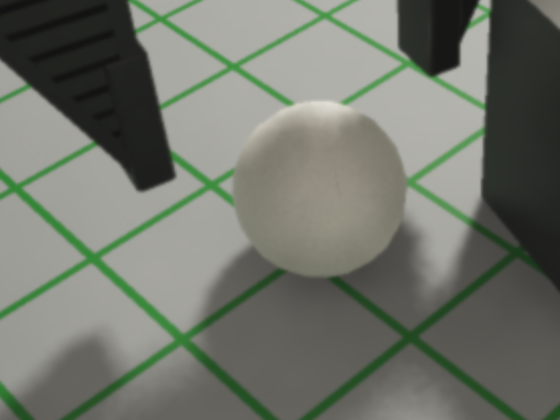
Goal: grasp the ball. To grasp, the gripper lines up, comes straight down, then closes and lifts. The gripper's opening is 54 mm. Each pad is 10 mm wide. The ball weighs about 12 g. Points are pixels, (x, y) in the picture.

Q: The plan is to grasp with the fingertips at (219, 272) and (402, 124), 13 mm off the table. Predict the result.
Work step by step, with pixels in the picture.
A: Way in: clear.
The fingers overlap it by 21 mm from their tips.
Width at the pads: 33 mm
Once gripped, the pads press on it head-on.
Weight: about 12 g
Center of mass: (320, 189), 3 mm horizontally from the middle of where it's gripped
The pads can hold that.
Answer: It's held firmly, and lifts cleanly.
